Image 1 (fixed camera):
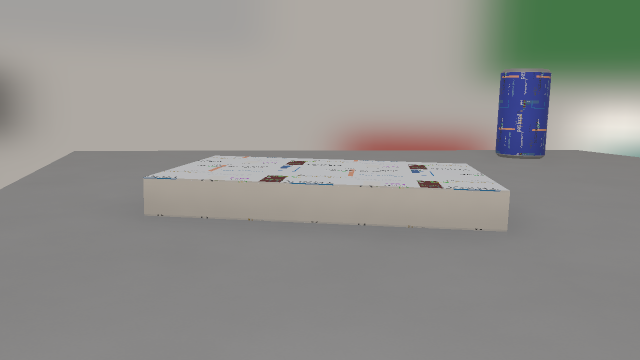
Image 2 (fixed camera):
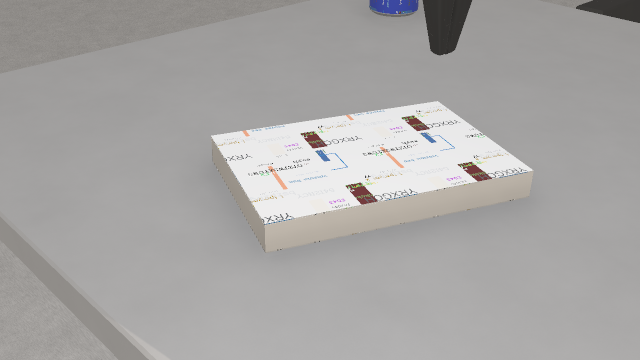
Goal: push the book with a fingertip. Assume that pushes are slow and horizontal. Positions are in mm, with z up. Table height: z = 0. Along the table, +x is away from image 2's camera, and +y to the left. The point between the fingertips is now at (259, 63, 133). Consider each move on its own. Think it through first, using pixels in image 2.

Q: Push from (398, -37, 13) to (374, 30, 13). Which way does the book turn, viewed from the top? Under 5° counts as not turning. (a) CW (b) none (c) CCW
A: Center of mass: (364, 165)
Path: (523, 137) to (447, 149)
Looking along the push, its line passes 1 mm right of the center of mass.
That leaves almost no lever to turn it.
Answer: b

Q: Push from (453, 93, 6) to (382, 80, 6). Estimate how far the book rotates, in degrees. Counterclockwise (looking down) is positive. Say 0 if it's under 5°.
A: Center of mass: (364, 165)
Path: (363, 116) to (383, 152)
Looking along the push, its line passes 23 mm left of the center of mass.
Pushing on the left turns it clockwise.
Answer: -9

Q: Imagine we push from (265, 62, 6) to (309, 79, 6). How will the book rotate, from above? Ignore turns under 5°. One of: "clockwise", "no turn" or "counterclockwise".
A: Center of mass: (364, 165)
Path: (424, 230) to (392, 196)
Looking along the push, its line passes 2 mm right of the center of mass.
That leaves almost no lever to turn it.
Answer: no turn

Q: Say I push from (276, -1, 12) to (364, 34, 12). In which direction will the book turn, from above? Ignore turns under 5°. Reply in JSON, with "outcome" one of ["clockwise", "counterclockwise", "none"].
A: Center of mass: (364, 165)
Path: (515, 215) to (443, 156)
Looking along the push, its line passes 65 mm right of the center of mass.
Pushing on the right turns it counterclockwise.
Answer: {"outcome": "counterclockwise"}
